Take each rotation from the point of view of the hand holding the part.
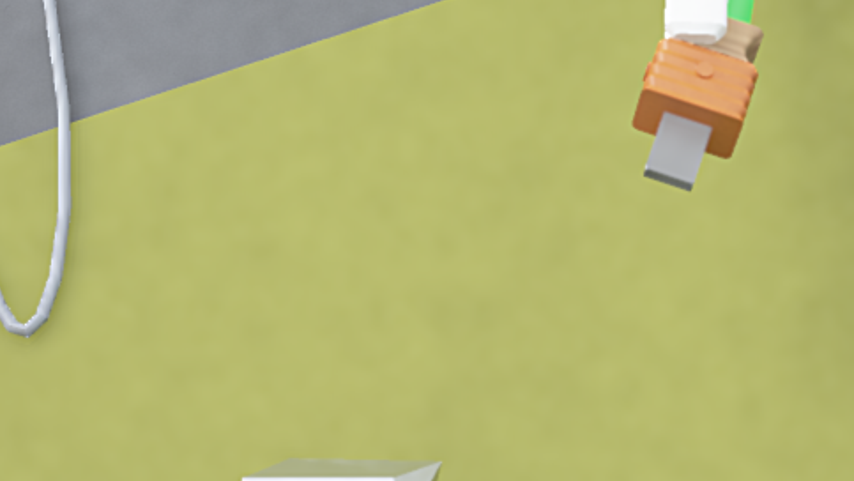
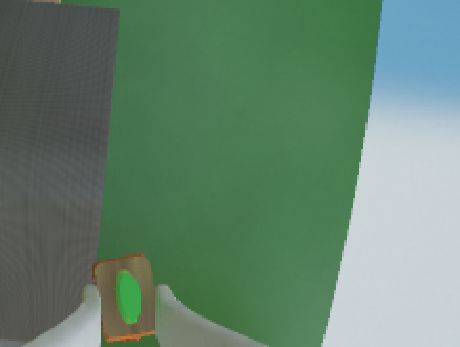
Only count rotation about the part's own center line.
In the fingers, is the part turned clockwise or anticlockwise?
anticlockwise
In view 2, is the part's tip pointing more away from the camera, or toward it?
away
